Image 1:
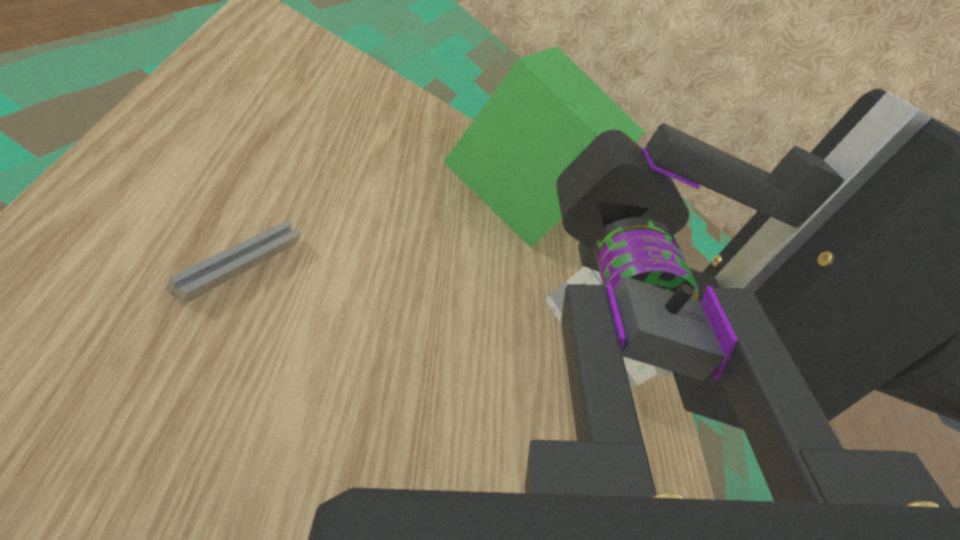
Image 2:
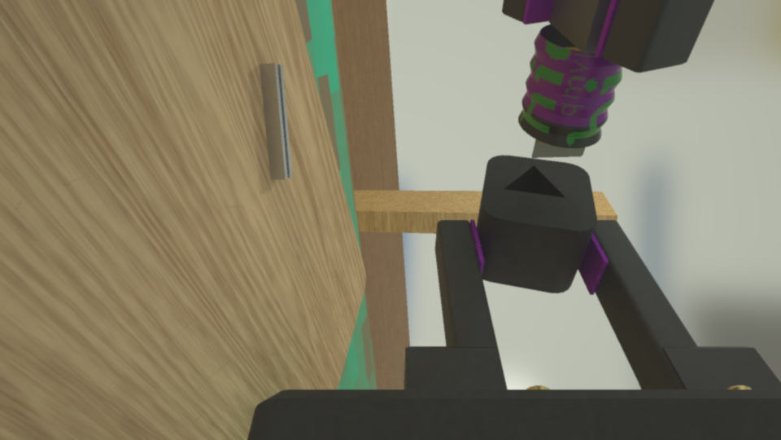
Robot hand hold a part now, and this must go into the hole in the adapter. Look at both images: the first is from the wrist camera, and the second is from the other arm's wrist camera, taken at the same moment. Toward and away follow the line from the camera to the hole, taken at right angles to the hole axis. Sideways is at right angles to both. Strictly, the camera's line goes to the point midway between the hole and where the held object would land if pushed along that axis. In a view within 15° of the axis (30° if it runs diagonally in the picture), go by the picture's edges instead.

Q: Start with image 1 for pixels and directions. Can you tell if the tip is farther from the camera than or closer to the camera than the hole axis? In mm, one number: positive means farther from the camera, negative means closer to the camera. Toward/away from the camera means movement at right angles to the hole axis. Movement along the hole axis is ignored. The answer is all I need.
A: -1.2

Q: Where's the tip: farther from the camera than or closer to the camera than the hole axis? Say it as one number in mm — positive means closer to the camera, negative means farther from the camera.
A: 1.2

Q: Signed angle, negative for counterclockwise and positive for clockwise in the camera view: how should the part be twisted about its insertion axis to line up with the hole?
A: 17°

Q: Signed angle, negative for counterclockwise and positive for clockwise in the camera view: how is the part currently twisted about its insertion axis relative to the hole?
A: -17°
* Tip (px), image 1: (630, 233)
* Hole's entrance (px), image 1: (618, 218)
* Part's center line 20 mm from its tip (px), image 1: (644, 275)
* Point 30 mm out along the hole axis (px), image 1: (637, 277)
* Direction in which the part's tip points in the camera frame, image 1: [0.03, -0.62, 0.78]
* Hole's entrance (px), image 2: (534, 183)
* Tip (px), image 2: (551, 149)
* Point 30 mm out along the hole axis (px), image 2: (560, 85)
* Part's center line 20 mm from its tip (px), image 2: (571, 79)
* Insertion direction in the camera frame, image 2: [0.00, 0.76, 0.65]
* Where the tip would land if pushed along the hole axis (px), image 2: (542, 184)
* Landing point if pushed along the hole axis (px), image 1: (623, 213)
